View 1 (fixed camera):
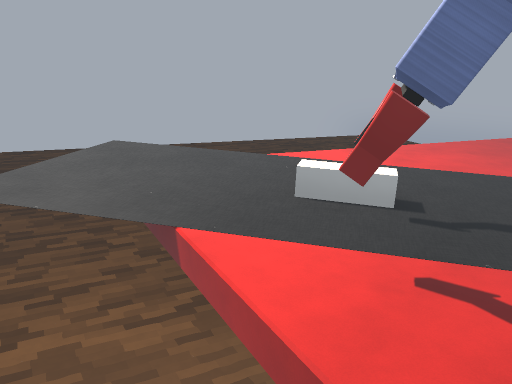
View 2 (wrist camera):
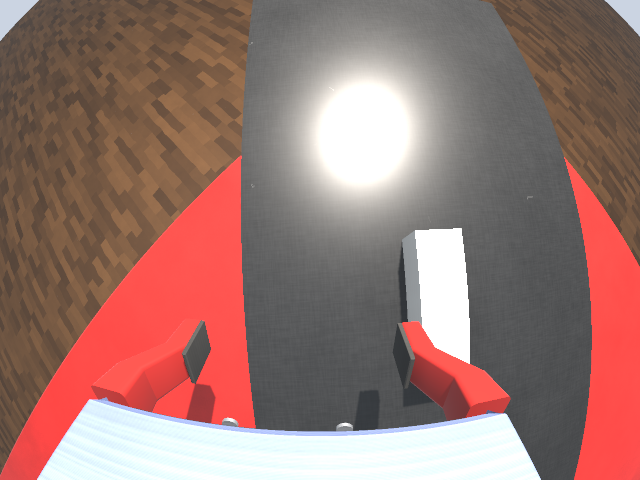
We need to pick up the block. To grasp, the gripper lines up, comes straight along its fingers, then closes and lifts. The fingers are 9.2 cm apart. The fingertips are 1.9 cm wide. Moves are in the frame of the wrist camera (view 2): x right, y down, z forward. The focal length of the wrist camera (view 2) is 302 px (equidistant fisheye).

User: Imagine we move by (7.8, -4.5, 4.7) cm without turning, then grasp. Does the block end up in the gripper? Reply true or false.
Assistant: true

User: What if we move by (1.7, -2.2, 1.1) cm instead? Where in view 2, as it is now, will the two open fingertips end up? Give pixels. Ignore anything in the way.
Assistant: (244, 289) and (422, 288)

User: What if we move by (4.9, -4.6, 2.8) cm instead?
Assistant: (307, 243) and (462, 242)
